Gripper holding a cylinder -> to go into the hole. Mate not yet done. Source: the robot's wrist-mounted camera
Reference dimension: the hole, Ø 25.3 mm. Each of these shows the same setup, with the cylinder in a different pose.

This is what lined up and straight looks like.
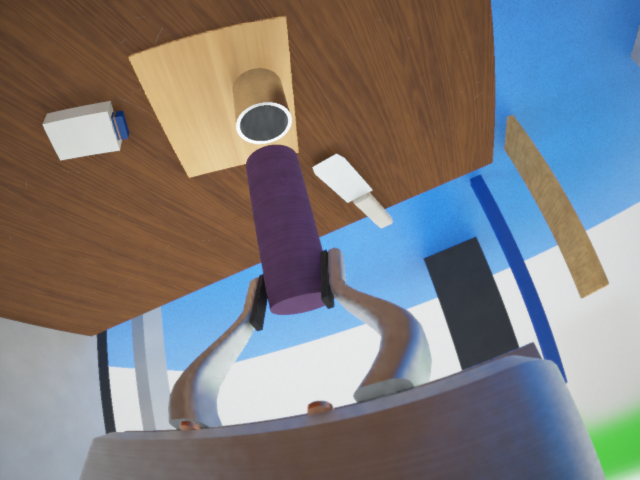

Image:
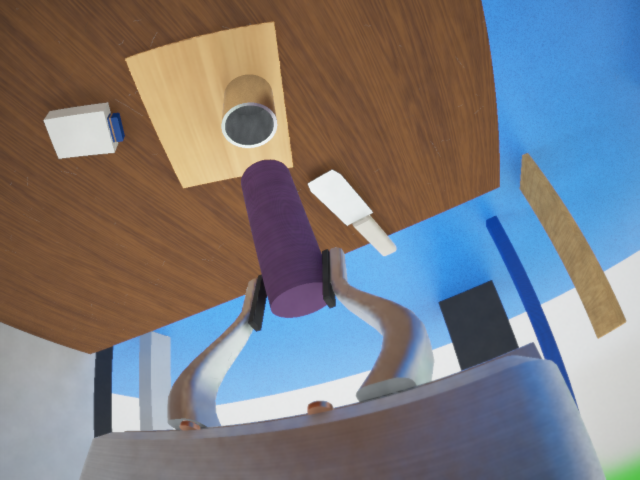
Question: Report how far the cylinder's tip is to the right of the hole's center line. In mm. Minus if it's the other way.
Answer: 6
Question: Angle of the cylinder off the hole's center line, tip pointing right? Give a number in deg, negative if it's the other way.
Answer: -7.0
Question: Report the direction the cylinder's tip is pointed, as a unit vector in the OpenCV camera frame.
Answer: [-0.30, -0.76, 0.58]

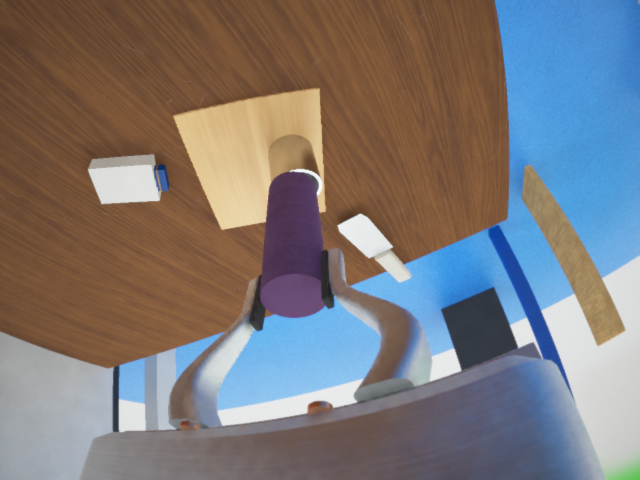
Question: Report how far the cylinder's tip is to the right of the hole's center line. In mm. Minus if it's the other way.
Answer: -3
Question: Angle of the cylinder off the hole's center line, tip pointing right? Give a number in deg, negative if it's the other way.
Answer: 4.7
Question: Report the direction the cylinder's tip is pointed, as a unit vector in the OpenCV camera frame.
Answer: [-0.07, -0.66, 0.75]

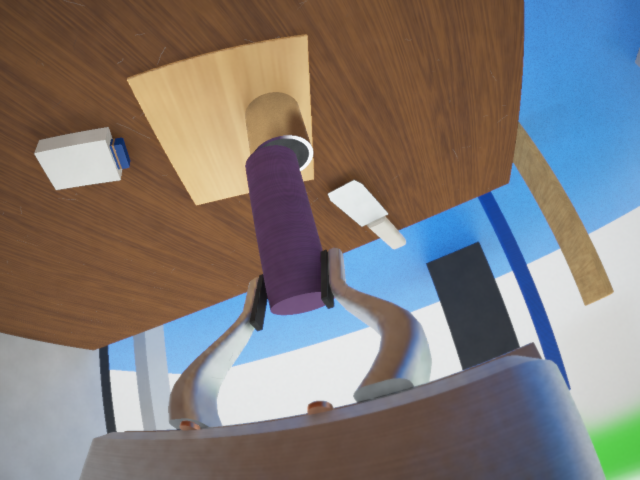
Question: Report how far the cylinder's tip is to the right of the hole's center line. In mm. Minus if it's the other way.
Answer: -6
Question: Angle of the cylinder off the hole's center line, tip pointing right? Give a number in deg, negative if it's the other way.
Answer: -0.6
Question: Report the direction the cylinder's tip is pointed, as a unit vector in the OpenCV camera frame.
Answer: [-0.24, -0.87, 0.44]

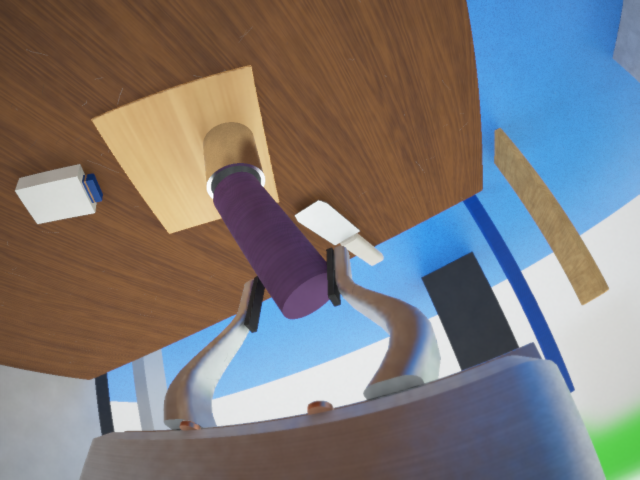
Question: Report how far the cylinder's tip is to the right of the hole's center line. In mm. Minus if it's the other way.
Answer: -1
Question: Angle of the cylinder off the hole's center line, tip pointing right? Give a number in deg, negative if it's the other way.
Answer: -16.0
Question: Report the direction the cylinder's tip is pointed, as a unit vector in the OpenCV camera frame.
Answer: [-0.55, -0.63, 0.55]
